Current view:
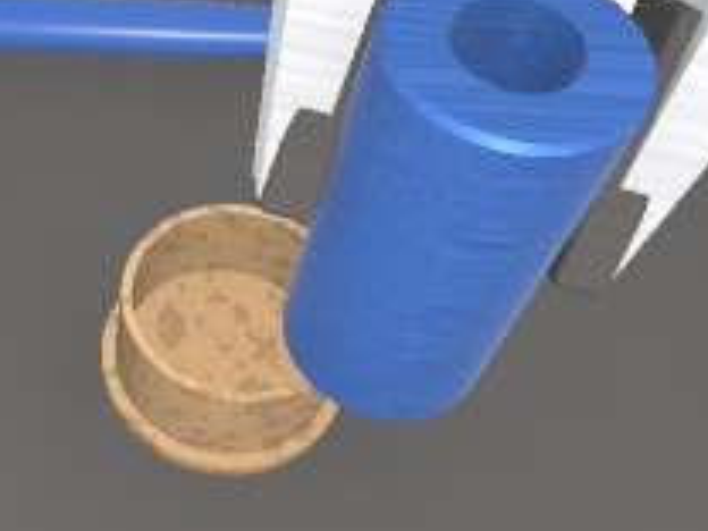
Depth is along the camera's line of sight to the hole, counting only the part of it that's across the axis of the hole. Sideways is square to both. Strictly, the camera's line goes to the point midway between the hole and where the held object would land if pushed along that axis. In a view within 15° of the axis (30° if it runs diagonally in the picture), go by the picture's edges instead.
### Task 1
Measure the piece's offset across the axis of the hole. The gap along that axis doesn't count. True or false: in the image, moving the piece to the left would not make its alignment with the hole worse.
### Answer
True

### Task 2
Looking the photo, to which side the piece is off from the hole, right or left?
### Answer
Right
